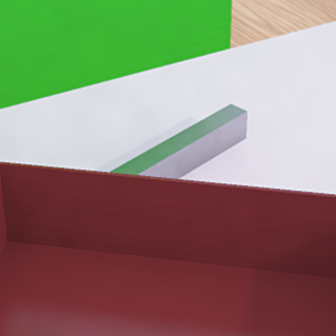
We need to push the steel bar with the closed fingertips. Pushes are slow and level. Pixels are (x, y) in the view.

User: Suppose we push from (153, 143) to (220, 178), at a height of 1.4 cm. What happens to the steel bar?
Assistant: It slides, and turns counterclockwise by about 35° (seen from above).
